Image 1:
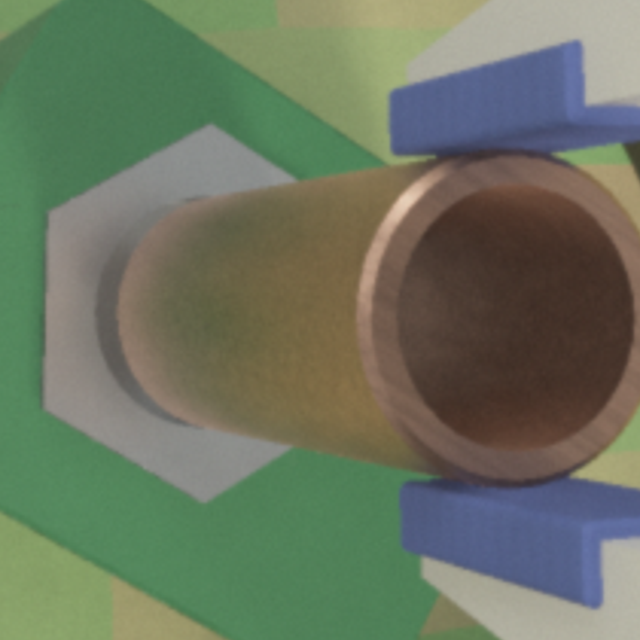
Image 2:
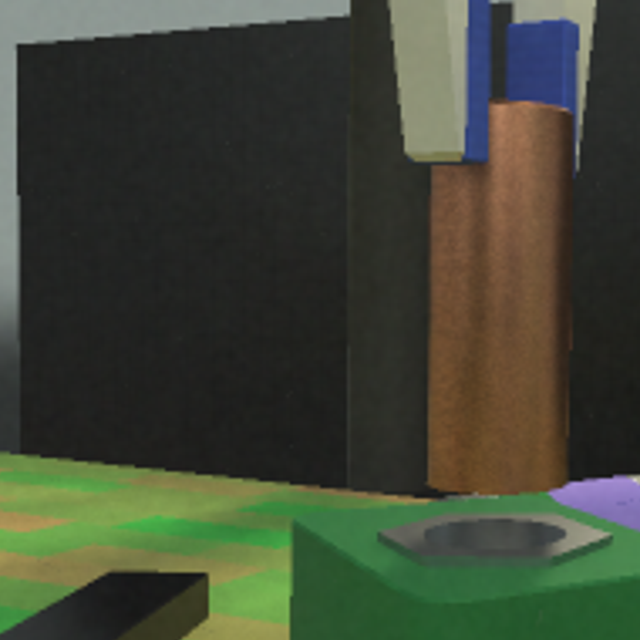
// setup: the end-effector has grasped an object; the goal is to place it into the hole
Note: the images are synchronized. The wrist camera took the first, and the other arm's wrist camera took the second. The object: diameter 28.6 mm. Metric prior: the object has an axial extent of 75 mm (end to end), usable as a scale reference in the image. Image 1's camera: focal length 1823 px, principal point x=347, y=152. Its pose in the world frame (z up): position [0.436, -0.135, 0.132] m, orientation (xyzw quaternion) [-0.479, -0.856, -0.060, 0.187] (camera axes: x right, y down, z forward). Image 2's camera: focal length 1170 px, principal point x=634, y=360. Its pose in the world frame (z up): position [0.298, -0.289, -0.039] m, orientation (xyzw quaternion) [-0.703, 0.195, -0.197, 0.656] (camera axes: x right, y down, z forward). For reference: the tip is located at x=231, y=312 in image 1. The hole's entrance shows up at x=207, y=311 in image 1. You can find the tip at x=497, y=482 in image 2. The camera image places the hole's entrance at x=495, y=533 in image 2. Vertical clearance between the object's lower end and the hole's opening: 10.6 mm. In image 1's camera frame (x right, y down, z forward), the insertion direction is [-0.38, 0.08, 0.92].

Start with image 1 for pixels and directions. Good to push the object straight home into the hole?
Yes. It's lined up and straight, so guide it straight in.
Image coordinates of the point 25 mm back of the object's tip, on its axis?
x=304, y=313
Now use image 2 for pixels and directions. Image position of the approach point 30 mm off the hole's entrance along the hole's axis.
x=497, y=388
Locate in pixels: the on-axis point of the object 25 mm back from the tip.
x=499, y=360
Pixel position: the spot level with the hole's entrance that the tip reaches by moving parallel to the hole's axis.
x=496, y=533
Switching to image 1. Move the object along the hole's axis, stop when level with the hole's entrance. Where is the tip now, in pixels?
x=205, y=311
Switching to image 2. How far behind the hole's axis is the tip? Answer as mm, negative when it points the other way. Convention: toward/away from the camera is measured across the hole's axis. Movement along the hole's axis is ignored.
-0.2
